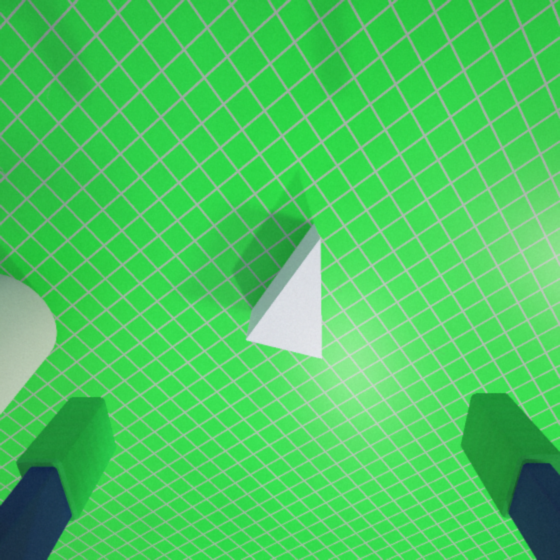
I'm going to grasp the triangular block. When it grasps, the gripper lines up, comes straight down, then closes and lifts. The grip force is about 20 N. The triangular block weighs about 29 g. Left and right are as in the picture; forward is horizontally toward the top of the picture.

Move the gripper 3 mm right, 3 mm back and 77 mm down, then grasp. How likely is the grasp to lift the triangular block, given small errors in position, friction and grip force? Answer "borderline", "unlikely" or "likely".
borderline

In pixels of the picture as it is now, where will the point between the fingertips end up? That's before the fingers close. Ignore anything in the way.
(292, 302)

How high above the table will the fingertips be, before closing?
29 mm

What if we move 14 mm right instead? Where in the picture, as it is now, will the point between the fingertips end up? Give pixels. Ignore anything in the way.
(344, 422)

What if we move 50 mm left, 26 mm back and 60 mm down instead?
(169, 366)
